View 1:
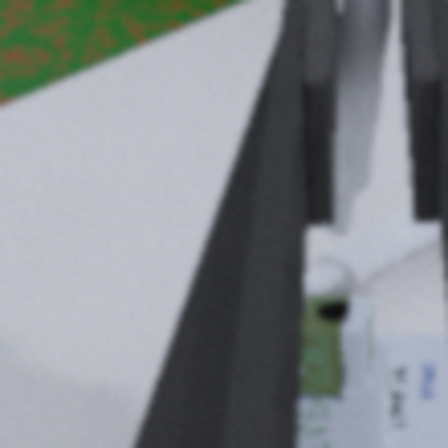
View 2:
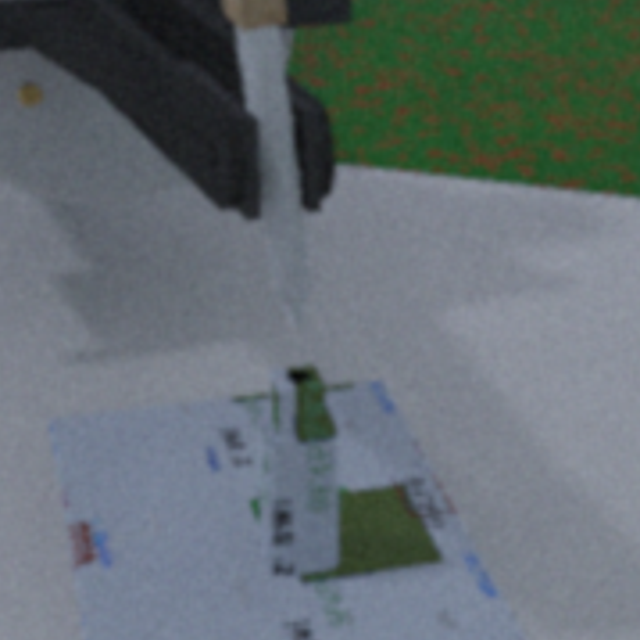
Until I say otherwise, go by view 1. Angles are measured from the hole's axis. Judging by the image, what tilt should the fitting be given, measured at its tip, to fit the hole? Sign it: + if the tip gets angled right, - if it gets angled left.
7.7°
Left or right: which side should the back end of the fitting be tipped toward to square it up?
Left
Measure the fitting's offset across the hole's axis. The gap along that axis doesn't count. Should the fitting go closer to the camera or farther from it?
Closer
